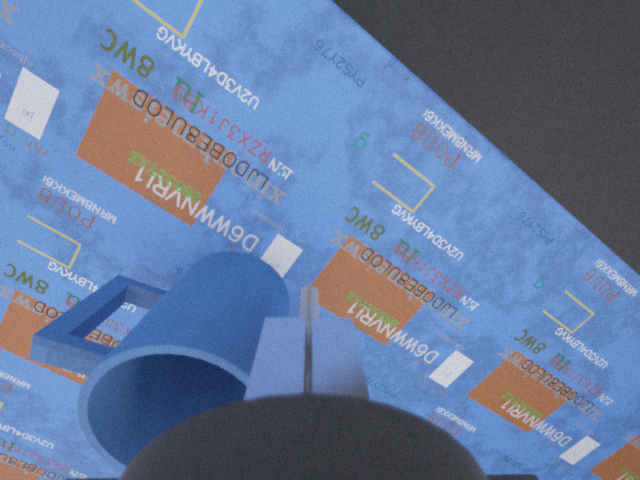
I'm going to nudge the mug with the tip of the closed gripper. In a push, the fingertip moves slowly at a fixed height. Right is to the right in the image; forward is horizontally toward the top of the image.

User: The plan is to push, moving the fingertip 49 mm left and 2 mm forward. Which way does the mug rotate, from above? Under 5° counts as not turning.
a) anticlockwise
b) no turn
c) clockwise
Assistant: a

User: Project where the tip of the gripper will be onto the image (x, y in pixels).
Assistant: (201, 300)

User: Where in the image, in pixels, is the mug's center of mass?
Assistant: (205, 335)

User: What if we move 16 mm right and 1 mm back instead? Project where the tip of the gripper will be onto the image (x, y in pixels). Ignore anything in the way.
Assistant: (343, 304)

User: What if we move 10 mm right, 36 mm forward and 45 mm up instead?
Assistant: (342, 275)

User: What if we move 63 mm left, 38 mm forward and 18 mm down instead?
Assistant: (175, 215)

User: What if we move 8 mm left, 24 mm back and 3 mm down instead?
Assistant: (293, 342)

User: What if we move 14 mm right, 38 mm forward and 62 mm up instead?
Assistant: (365, 300)

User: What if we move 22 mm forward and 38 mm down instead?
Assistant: (309, 234)

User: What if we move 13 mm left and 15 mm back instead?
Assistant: (282, 330)

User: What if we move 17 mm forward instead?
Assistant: (308, 270)
